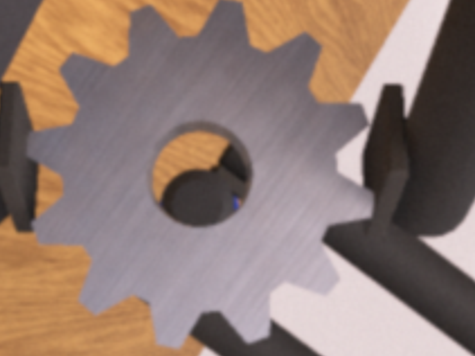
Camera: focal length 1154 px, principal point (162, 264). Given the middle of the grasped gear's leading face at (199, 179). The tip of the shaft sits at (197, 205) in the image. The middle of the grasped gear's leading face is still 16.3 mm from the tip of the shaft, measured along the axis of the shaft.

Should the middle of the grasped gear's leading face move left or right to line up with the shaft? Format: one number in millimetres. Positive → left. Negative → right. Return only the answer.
0.4
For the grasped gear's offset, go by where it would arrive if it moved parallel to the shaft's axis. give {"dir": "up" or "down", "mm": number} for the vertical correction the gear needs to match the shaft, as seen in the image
{"dir": "down", "mm": 3.1}
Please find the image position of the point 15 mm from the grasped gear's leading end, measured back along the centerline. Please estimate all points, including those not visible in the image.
(199, 174)
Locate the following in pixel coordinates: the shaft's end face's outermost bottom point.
(197, 230)
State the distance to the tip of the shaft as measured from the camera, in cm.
16.7 cm
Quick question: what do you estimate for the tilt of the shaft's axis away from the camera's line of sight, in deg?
1°
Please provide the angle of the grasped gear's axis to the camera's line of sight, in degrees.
2°
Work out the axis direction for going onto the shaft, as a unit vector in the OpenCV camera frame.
[0.03, -0.04, 1.00]
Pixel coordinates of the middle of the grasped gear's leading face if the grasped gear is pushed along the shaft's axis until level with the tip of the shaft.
(200, 183)
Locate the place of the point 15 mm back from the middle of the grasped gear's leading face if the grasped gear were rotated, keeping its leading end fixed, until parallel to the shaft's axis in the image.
(199, 174)
